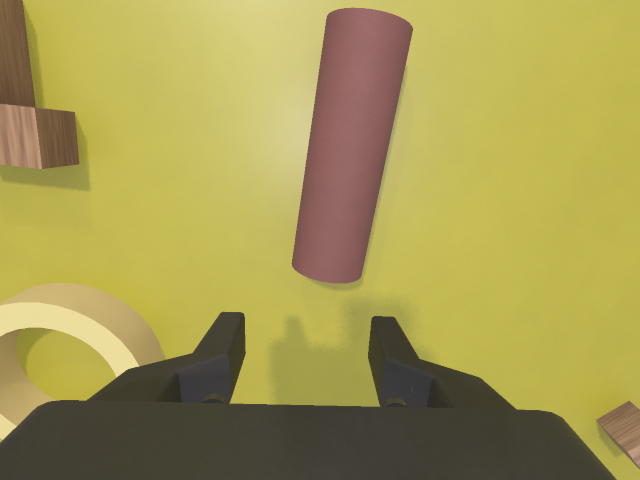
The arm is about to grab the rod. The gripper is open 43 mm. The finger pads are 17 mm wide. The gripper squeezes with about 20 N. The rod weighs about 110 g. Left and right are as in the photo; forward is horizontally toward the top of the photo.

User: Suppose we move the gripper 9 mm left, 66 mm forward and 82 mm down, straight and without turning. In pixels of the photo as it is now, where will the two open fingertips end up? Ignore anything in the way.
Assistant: (251, 134) and (334, 138)

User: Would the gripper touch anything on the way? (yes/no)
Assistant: yes
